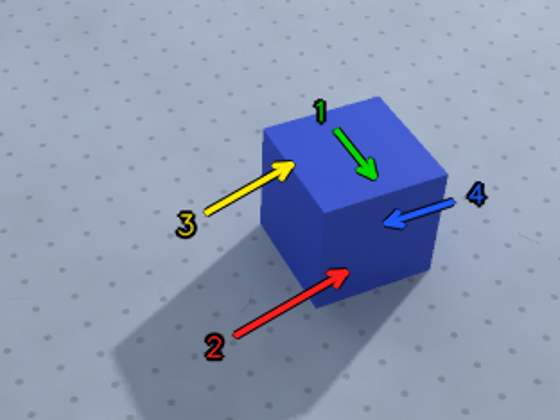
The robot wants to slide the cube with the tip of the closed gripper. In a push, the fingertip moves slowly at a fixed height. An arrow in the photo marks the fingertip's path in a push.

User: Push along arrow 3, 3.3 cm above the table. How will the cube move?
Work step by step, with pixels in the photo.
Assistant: The push goes from (207, 212) to (290, 164).
In the photo, it goes mostly right.
The center of mass is at (348, 200). Projected to the push's height, it's at (349, 188).
The push's line passes above the center of mass.
Pushing right, above the center of mass, turns it clockwise.
Answer: It slides, and turns clockwise by about 25° (seen from above).
